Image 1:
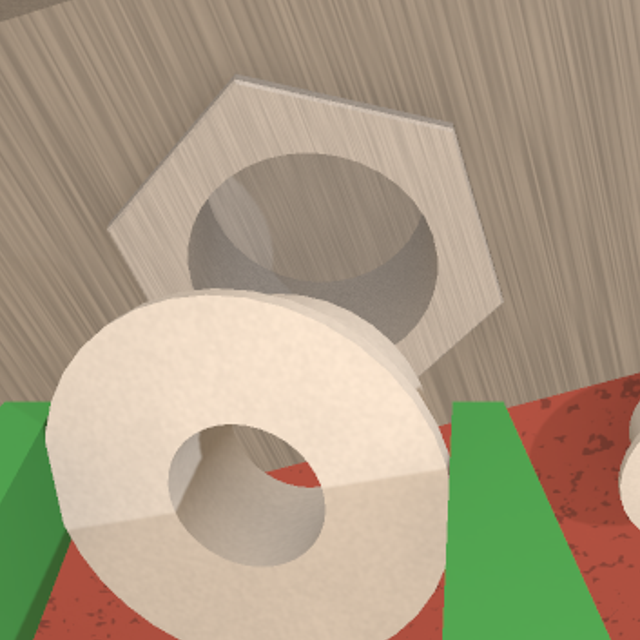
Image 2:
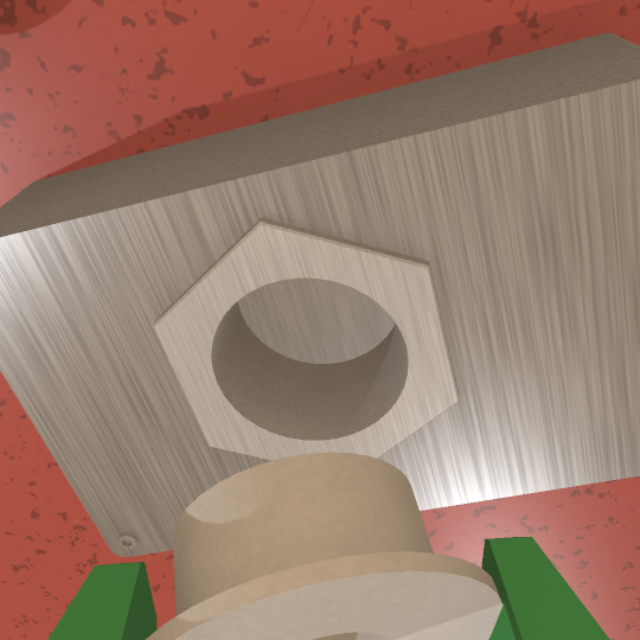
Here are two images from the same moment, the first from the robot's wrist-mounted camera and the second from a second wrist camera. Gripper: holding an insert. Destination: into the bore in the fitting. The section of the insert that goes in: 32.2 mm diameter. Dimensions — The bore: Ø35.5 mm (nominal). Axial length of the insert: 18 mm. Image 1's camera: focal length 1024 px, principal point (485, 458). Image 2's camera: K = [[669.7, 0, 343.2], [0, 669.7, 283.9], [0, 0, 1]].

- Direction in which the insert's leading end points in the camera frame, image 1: [0.15, -0.46, 0.88]
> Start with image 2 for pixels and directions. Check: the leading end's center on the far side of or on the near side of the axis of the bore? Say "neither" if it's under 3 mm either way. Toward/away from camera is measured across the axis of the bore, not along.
neither
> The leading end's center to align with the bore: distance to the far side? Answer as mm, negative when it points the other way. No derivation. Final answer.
0
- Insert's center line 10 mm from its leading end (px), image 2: (310, 598)
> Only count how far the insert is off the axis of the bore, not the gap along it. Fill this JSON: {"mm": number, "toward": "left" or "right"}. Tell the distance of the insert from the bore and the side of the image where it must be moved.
{"mm": 1, "toward": "left"}
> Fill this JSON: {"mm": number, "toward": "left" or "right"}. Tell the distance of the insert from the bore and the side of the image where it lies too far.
{"mm": 1, "toward": "right"}
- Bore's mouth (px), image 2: (309, 364)
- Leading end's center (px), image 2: (297, 524)
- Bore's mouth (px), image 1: (315, 269)
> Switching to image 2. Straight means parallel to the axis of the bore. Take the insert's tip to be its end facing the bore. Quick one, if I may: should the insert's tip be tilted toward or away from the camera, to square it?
Away
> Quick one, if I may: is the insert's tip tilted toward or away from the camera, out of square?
Toward
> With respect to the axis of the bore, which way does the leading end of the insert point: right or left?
Left
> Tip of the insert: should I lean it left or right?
Right.
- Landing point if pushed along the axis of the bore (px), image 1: (306, 267)
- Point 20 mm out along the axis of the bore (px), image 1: (312, 350)
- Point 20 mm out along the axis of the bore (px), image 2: (298, 440)
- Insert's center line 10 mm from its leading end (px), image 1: (270, 464)
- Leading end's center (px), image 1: (299, 425)
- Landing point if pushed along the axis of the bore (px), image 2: (316, 367)
